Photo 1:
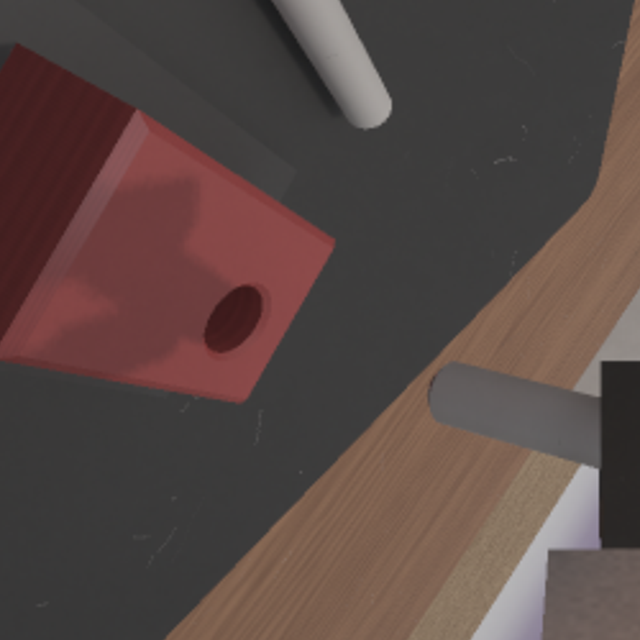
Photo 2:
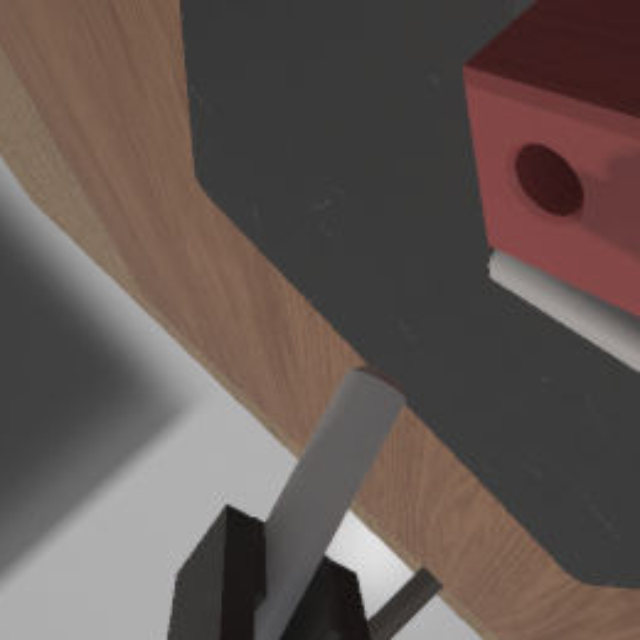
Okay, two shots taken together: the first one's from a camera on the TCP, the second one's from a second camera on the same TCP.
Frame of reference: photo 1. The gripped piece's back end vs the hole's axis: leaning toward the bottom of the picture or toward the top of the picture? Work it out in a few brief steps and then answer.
Tip at (440, 390)
30 mm back along its center line: (586, 429)
If it were straight, that would be at (580, 471)
The difference has a component of 37.4 px toward the top of the picture
At about 5.81 px/mm, that's 37.4 / 5.81 = 6.4 mm
Its back end leans asin(6.4 / 30) = 12° that way, so its tip points toward the bottom of the picture
Answer: up
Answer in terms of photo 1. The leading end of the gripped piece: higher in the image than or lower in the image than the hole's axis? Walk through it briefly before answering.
Tip at (440, 390), hole at (238, 322)
Gap along the axis ≈ 42.2 mm
Pushed straight in, it lands at (259, 284)
Its miss has a component of 42.6 px toward the top of the picture
Scale that way ≈ 5.23 px/mm
Offset = 42.6 / 5.23 = 8.1 mm
Answer: higher
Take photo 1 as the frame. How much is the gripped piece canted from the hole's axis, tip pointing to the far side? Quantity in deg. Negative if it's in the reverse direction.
+14
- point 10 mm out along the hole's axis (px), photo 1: (279, 346)
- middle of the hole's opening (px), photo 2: (543, 185)
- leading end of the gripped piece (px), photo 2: (381, 376)
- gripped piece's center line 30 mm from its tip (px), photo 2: (300, 527)
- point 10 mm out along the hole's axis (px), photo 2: (503, 222)
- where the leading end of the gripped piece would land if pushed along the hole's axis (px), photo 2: (547, 221)
